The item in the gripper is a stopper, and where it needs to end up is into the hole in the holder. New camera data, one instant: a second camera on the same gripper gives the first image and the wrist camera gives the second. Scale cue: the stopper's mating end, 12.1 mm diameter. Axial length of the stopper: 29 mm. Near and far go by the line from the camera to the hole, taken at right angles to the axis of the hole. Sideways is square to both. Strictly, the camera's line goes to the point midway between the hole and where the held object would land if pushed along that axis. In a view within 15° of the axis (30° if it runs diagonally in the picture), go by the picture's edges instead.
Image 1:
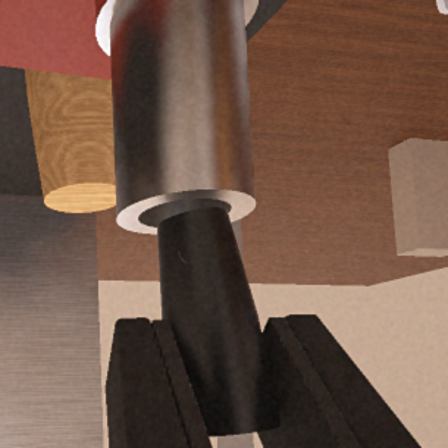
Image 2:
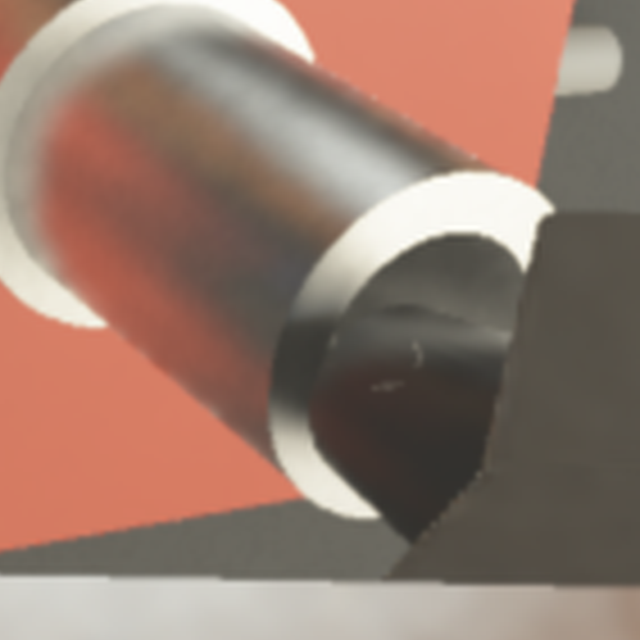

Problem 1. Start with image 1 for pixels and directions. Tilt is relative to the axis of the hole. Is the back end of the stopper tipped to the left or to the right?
right
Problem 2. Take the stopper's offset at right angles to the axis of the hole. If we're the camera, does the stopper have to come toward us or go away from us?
away from us
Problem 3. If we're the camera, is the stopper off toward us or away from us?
toward us
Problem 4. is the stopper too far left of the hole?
no
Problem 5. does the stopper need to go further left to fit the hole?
yes
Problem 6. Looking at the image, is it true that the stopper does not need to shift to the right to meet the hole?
Yes
